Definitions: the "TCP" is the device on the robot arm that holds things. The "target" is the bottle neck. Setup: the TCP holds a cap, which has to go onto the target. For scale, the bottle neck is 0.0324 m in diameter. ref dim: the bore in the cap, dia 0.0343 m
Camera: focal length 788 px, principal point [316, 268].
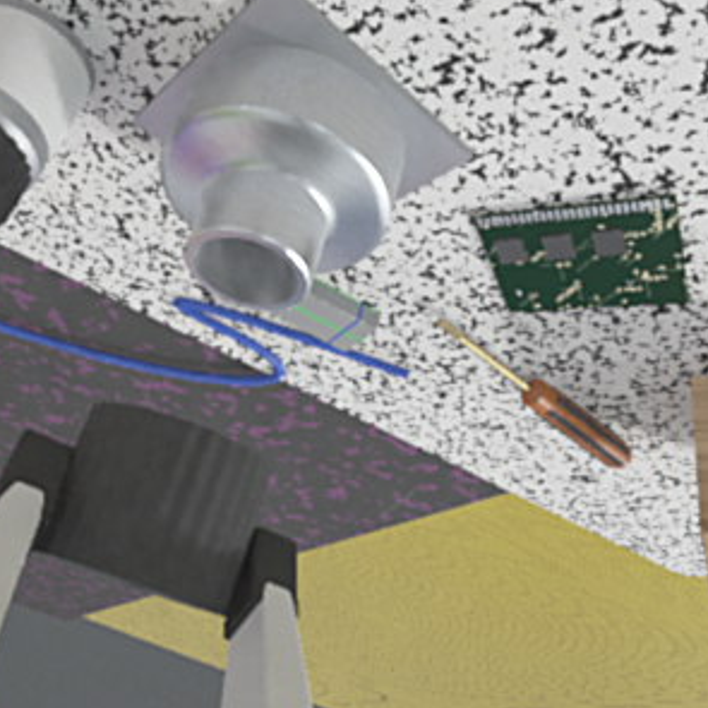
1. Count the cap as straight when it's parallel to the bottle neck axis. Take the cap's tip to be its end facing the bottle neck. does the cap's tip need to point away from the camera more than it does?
yes
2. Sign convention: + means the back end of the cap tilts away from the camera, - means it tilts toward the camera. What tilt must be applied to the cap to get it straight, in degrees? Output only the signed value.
-10.4
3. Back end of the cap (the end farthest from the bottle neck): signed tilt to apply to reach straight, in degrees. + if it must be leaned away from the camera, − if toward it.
-10.4°
